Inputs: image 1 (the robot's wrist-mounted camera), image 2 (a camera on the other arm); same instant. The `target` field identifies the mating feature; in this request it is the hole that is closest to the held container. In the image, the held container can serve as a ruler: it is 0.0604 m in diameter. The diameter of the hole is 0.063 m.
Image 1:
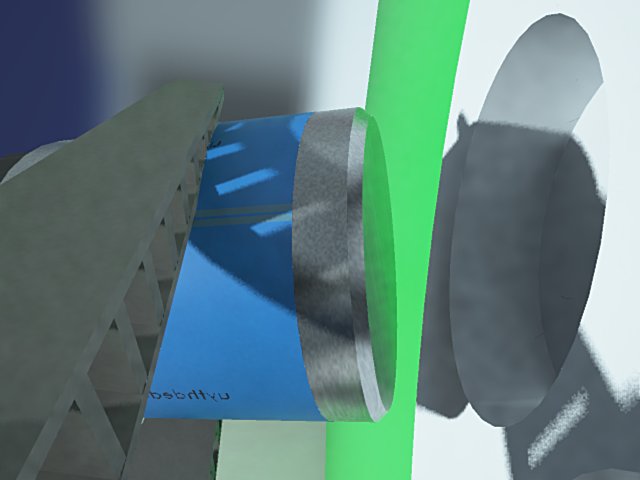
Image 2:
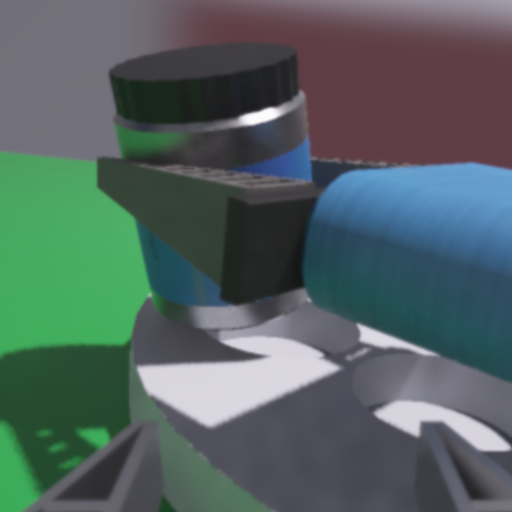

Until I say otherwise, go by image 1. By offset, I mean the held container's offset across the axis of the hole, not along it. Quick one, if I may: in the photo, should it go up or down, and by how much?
Up, 9.4 mm

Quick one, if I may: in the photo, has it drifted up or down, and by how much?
Down, 9.4 mm

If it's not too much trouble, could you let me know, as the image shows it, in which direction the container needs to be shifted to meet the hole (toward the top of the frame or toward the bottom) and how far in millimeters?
Toward the top of the frame, 9.4 mm

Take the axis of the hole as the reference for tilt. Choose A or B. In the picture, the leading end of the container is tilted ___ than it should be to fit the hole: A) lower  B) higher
B

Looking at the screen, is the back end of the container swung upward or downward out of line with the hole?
downward

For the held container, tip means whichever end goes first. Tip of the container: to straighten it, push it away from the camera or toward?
Away

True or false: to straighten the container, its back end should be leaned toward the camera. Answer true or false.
true

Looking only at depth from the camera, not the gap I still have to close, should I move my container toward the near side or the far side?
Toward the near side.

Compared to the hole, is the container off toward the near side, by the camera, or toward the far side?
Toward the far side, 18.3 mm.

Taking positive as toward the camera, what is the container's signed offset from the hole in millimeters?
-18.3 mm
